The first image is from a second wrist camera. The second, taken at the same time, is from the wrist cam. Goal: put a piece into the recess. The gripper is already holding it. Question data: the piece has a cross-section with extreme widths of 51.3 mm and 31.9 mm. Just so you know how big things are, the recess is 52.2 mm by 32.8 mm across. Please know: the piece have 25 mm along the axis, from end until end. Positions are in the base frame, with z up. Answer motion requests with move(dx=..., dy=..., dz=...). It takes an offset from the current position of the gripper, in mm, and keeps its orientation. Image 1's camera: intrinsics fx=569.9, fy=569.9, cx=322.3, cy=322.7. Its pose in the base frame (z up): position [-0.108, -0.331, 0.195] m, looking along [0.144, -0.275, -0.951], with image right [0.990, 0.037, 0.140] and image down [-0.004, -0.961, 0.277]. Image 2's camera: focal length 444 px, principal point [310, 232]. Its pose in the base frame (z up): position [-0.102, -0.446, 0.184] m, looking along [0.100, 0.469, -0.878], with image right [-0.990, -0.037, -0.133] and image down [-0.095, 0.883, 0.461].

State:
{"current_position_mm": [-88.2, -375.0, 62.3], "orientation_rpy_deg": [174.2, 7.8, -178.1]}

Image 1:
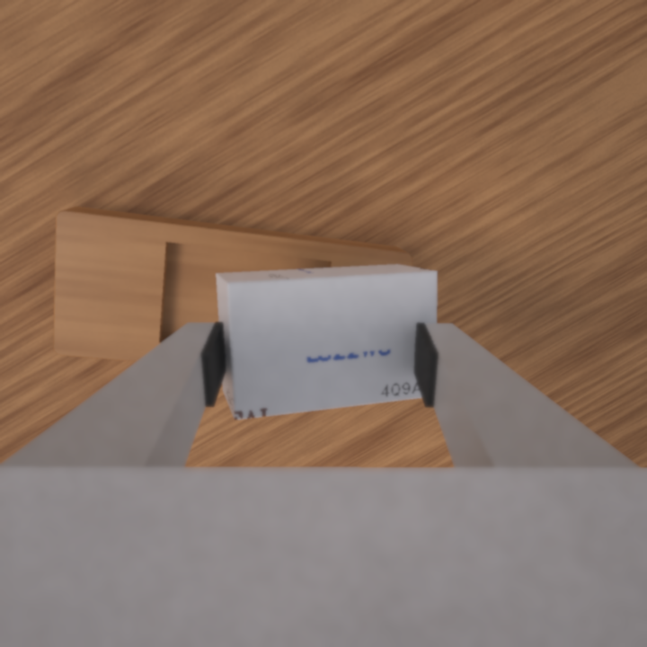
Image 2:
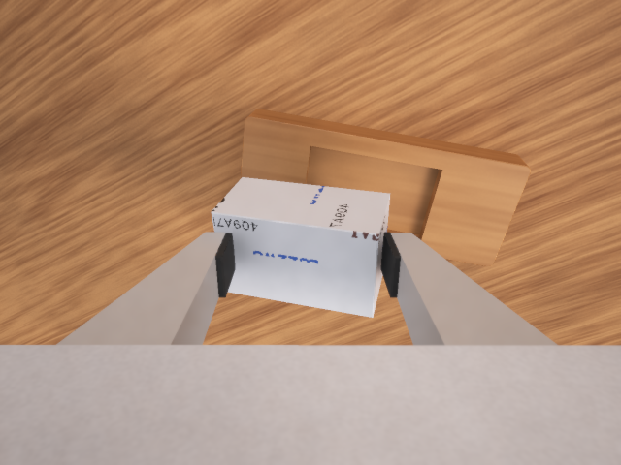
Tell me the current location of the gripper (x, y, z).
[-88.2, -375.0, 62.3]
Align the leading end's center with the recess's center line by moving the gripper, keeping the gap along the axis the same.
move(dx=-18.2, dy=-0.5, dz=0.0)
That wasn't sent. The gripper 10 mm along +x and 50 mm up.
move(dx=10.0, dy=0.0, dz=50.0)
